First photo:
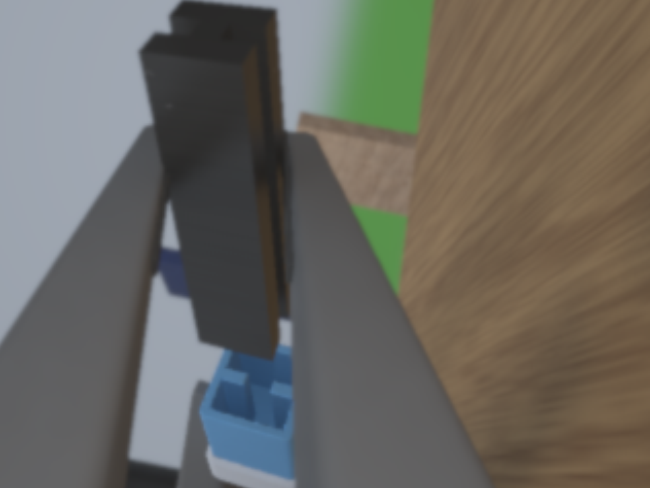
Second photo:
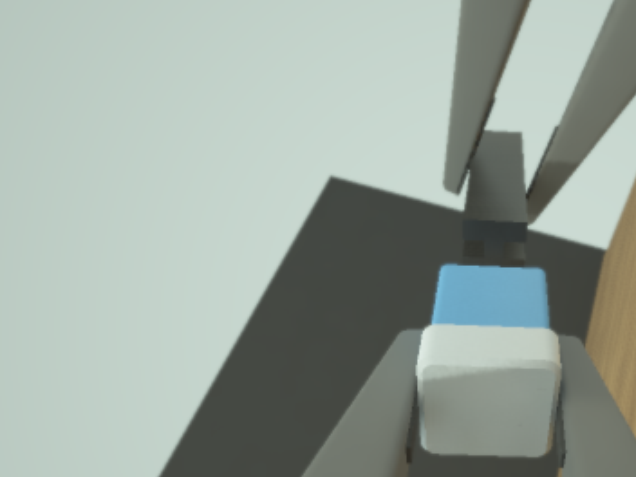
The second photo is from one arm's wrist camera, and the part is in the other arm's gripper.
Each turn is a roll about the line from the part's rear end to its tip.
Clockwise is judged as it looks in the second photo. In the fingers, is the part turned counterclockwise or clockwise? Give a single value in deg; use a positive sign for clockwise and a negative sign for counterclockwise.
-19
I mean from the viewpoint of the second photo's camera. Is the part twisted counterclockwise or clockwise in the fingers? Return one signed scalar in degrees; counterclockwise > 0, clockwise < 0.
19
